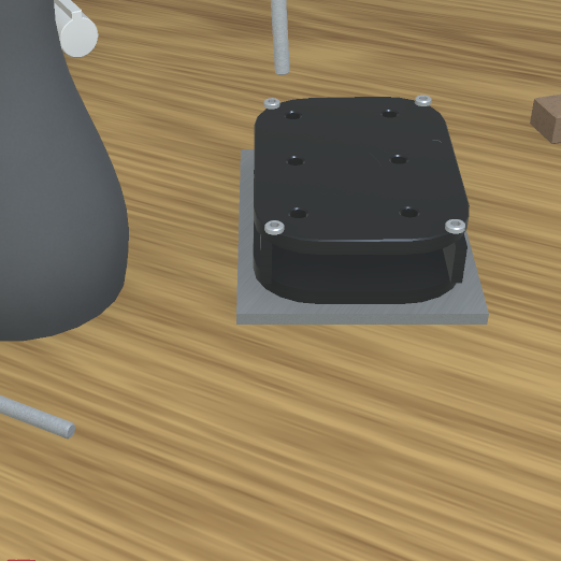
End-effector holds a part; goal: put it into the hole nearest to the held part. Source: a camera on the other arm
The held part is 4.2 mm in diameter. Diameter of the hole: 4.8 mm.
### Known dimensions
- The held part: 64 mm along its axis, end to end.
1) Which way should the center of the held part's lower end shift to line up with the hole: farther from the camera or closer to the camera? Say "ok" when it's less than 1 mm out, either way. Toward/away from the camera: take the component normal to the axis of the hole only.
Closer
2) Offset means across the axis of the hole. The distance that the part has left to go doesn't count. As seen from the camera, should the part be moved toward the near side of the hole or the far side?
near
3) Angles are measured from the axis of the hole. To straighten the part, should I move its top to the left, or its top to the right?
Top to the right
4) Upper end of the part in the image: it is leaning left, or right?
left
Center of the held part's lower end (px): (282,73)
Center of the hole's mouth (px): (295,160)
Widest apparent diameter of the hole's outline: 17 px
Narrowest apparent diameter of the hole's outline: 8 px
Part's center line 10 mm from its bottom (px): (280,38)
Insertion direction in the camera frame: [0.06, 0.77, 0.63]
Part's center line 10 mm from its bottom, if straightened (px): (283,39)
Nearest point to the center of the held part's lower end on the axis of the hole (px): (298,84)
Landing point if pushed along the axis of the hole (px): (280,148)
